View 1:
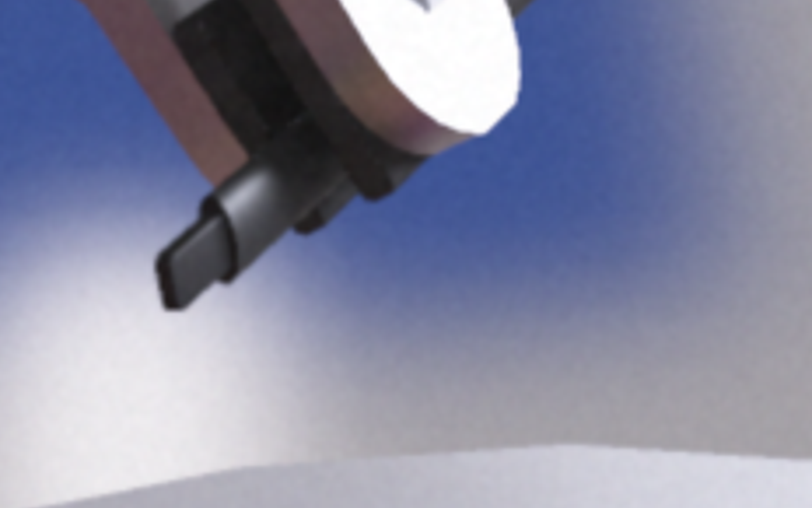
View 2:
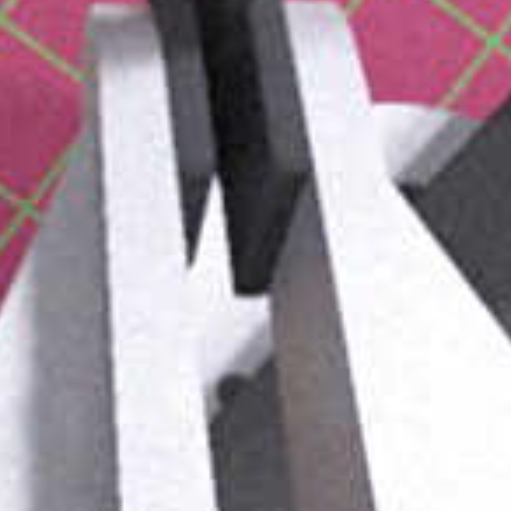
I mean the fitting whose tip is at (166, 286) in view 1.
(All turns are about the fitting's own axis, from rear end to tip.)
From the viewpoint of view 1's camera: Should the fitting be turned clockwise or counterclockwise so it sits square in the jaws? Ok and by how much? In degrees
counterclockwise, 25°
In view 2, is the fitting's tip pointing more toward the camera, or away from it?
away
